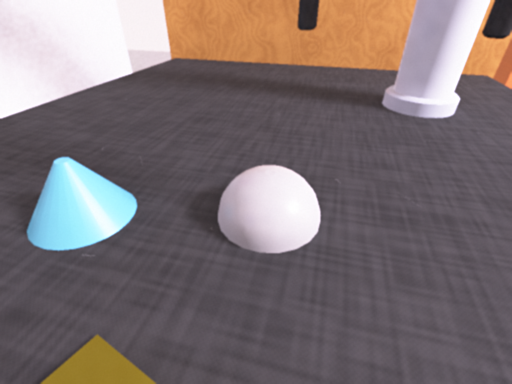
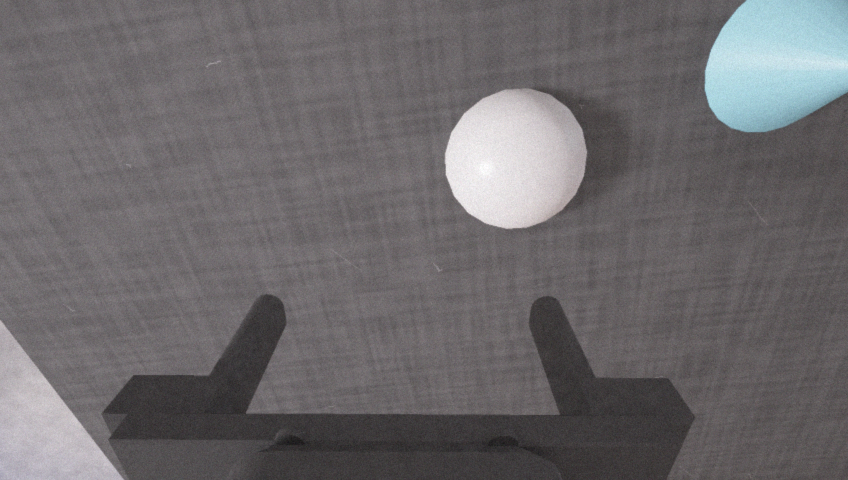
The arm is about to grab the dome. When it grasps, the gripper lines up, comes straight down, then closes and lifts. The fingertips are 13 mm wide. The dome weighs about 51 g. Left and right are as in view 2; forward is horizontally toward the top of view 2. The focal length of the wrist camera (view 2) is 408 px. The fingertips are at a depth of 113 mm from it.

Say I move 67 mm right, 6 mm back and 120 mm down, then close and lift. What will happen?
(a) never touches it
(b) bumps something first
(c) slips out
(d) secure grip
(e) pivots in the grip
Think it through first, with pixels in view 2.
Open fingertips: (477, 182) and (600, 183)
Their height above the table: -9 mm
Way in: a finger hits the dome at (483, 201).
Answer: b
